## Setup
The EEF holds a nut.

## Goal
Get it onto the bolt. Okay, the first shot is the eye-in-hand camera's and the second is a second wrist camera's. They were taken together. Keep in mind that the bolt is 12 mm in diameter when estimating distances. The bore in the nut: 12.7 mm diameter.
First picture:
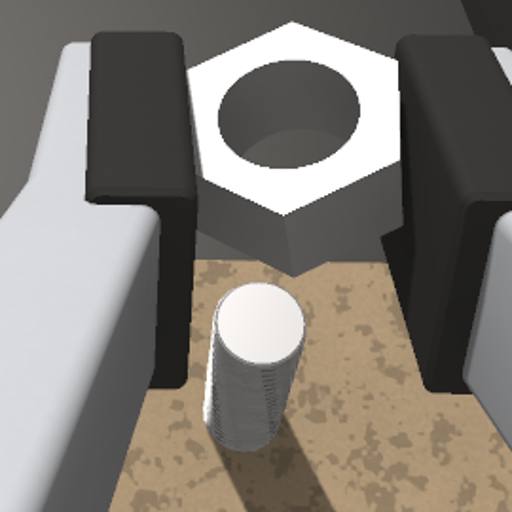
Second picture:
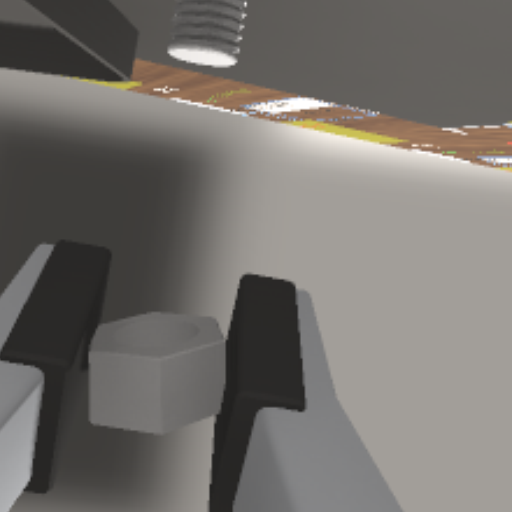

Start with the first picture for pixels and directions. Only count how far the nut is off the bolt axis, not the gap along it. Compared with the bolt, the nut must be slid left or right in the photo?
Left

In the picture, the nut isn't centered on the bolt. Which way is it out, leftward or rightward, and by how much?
Rightward, 0.8 mm

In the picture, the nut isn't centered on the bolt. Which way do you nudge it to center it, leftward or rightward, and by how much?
Leftward, 0.8 mm

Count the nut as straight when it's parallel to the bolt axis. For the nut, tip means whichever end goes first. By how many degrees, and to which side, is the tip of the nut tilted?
12° to the right

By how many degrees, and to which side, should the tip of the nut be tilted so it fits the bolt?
12° to the left

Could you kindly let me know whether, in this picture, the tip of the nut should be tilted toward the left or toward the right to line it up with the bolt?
The tip should be tilted toward the left.

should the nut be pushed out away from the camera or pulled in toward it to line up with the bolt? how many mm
pushed out away from the camera, 2.8 mm

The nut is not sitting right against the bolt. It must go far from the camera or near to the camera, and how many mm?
Far from the camera, by 2.8 mm.

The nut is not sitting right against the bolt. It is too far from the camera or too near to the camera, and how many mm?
Too near to the camera, by 2.8 mm.

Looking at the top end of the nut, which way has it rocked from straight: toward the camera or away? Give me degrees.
Away from the camera, 6°

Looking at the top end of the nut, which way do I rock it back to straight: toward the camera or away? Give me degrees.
Toward the camera, 6°

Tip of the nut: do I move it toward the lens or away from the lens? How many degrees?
Away from the lens, 6°
